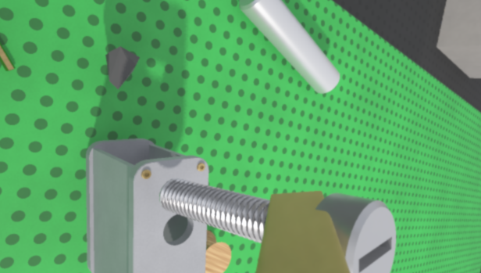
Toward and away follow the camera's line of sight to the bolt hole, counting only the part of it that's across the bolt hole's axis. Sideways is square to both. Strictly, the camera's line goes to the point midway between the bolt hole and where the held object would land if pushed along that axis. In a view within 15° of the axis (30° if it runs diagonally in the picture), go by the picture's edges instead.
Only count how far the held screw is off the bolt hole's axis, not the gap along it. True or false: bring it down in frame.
True
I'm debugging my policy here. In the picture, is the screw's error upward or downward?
Upward
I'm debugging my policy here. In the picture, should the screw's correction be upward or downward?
Downward
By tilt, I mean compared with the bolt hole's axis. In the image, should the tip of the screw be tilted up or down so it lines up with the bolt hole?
up
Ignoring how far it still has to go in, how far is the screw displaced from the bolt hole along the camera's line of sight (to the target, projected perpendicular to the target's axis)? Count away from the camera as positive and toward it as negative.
-22.1 mm
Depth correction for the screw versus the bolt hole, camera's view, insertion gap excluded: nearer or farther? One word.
farther
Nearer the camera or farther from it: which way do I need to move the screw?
Farther from it.
